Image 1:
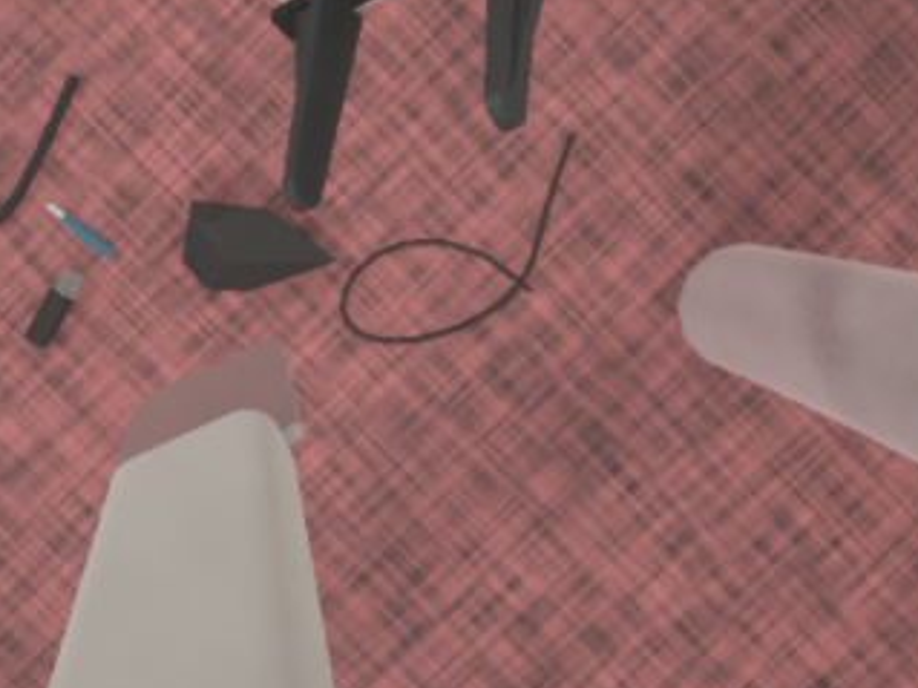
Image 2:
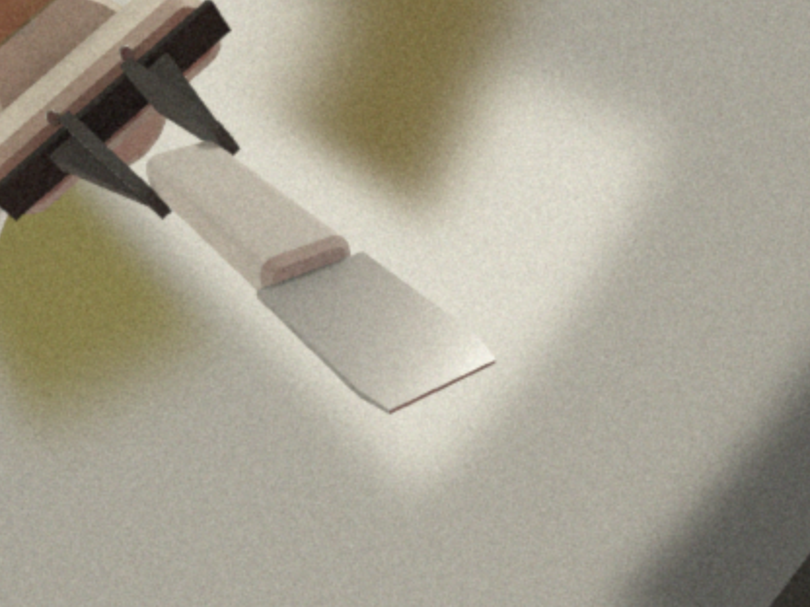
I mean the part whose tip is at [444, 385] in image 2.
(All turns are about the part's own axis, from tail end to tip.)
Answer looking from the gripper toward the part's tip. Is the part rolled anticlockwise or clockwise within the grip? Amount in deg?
25° anticlockwise
